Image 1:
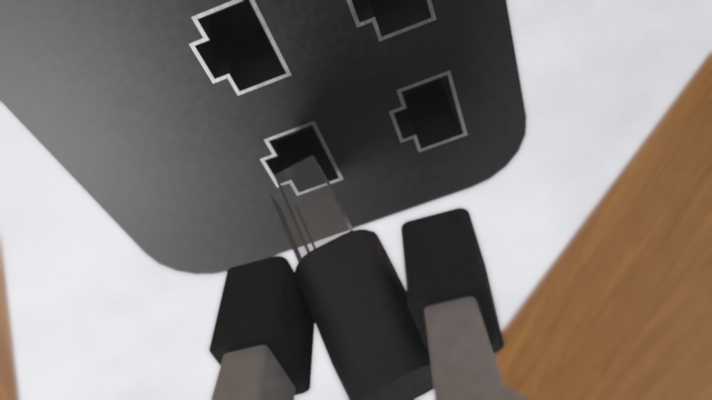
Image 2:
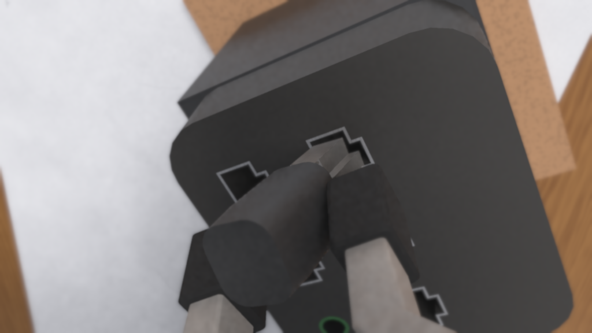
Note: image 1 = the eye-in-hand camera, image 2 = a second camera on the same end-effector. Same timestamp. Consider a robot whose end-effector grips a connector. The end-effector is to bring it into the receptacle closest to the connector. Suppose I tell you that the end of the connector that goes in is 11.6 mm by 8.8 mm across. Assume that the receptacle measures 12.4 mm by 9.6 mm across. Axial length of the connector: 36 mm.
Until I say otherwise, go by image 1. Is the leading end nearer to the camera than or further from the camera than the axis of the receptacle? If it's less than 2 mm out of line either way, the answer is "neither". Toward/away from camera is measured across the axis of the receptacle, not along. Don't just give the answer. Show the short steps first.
Image 1: leading end at (305, 182), receptacle at (305, 160)
Image 2: leading end at (338, 168), receptacle at (338, 160)
Let g be the gap along the axis, d the offset away from image 1's camera, and s the offset to the right in image 1
s ≈ -0.5 mm
In image 1 it looks 3.5 mm out along the axis: 0.65 g + 0.76 d = 3.5
In image 2 it looks 1.6 mm out along the axis: 0.53 g - 0.81 d + 0.25 s = 1.6
Solving: g = 4.5 mm, d = 0.8 mm
Answer: neither
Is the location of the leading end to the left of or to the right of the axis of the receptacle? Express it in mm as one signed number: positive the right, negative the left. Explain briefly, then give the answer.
Leading end at (305, 182), receptacle at (305, 160)
Gap along the axis ≈ 4.4 mm
Pushed straight in, it lands at (302, 164)
Its miss has a component of 3.0 px to the left
Scale that way ≈ 6.17 px/mm
Offset = 3.0 / 6.17 = 0.5 mm
Answer: -0.5
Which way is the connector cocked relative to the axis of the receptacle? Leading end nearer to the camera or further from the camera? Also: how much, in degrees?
Nearer, 11°
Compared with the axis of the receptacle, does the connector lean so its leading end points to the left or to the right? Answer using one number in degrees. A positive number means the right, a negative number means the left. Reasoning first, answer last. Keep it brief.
Leading end at (305, 182)
30 mm back along its center line: (382, 351)
If it were straight, that would be at (327, 345)
The difference has a component of 55.0 px to the right
At about 7.8 px/mm, that's 55.0 / 7.8 = 7.1 mm
Its tail end leans asin(7.1 / 30) = 14° that way, so its leading end points to the left
Answer: -14
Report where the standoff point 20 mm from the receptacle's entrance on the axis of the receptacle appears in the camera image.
(318, 252)
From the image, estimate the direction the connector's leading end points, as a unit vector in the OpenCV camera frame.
[-0.39, -0.76, 0.52]
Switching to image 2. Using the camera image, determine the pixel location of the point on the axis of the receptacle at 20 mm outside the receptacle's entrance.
(327, 222)
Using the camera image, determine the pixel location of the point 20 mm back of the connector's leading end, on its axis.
(295, 214)
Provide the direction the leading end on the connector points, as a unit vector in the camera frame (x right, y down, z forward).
[0.42, -0.36, 0.83]
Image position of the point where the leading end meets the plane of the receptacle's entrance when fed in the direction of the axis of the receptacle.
(340, 157)
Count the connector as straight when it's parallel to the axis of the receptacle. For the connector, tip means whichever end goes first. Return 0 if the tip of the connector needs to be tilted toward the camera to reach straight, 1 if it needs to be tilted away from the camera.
0
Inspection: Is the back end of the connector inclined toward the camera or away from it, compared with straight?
The back end is inclined 7° toward the camera.
